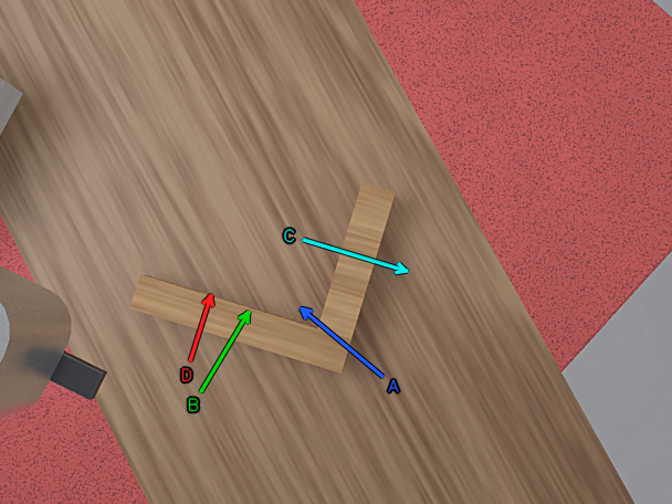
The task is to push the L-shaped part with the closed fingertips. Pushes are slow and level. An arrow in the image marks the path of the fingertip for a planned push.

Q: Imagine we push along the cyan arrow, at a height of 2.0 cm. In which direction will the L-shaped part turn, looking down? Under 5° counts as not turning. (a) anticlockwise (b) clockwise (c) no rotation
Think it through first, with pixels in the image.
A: The push goes from (304, 239) to (406, 270).
In the image, it goes mostly right.
The center of mass is at (289, 297).
The push's line passes above the center of mass.
Pushing right, above the center of mass, turns it clockwise.
Answer: b
